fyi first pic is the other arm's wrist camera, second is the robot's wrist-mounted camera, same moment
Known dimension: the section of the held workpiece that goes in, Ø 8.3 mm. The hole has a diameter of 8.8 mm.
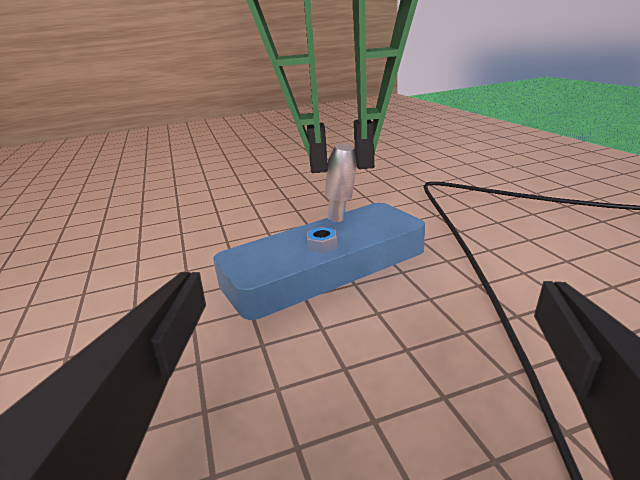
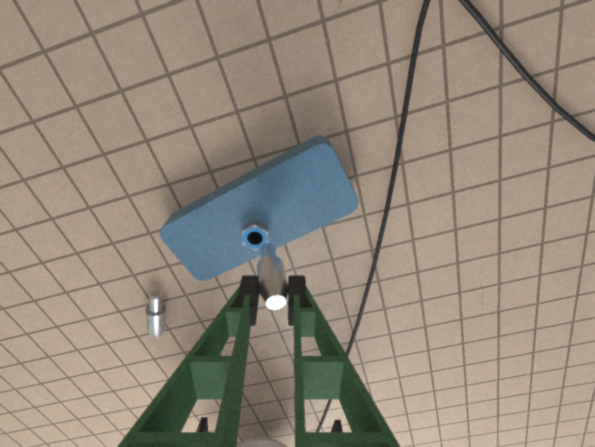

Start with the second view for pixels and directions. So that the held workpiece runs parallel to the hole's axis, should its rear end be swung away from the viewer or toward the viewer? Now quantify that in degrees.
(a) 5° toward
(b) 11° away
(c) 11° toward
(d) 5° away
a
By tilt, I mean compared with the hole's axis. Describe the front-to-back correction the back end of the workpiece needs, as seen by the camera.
Leaning toward the camera
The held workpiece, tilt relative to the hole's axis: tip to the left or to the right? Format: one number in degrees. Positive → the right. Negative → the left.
-10
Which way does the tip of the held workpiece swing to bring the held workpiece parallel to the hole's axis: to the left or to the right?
right
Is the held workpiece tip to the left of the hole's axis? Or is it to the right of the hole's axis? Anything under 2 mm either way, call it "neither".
right
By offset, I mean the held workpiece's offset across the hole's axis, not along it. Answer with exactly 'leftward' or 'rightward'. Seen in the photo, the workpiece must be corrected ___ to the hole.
leftward
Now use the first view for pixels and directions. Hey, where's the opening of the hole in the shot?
[321, 233]
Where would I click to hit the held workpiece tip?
[335, 219]
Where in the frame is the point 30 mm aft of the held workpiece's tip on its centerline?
[342, 163]
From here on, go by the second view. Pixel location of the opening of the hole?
[254, 238]
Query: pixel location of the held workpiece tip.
[267, 247]
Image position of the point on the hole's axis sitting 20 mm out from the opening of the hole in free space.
[251, 259]
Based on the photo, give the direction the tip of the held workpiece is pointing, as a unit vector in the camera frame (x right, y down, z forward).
[-0.16, -0.56, 0.81]
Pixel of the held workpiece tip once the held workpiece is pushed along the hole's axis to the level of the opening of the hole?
[268, 240]
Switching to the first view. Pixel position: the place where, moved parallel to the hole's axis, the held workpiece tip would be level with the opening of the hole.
[336, 233]
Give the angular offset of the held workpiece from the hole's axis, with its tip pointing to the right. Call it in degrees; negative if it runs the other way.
-9
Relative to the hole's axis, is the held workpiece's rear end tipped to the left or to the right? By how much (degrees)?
right, 9°
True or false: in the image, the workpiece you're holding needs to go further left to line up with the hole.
True
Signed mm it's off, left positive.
-7 mm
